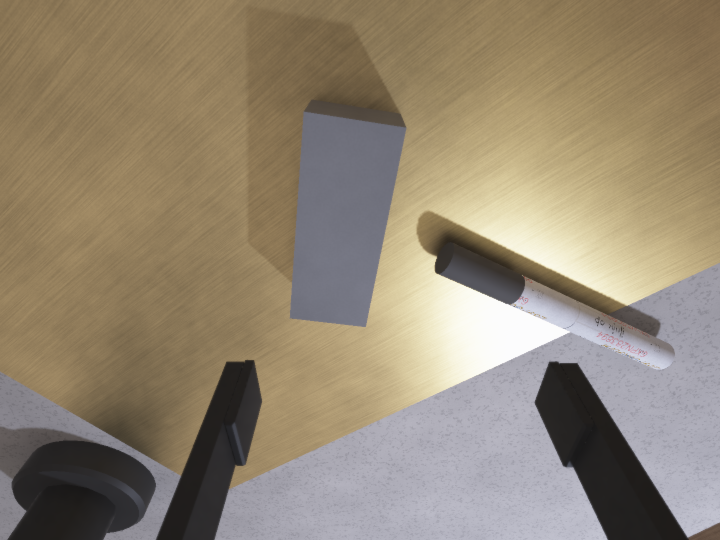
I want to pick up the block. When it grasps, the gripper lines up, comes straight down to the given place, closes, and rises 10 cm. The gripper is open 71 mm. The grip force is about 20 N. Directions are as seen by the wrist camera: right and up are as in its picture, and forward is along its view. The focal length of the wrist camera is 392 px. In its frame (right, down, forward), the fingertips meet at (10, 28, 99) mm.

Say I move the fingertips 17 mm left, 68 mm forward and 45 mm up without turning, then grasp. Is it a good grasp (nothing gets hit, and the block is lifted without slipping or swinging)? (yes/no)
yes

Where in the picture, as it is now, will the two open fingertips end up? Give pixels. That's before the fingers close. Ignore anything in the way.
(261, 228) and (427, 229)

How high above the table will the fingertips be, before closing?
16 mm

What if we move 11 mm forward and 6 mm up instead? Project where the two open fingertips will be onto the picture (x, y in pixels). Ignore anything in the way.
(269, 348) and (522, 349)

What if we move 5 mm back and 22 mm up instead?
(253, 296) and (550, 297)

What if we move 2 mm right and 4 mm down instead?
(267, 395) and (549, 396)

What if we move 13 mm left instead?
(208, 380) and (490, 381)

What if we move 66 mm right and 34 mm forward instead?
(478, 352) and (687, 353)

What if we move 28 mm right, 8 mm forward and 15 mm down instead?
(369, 428) and (631, 430)

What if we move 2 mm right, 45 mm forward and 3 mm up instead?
(295, 338) and (488, 338)
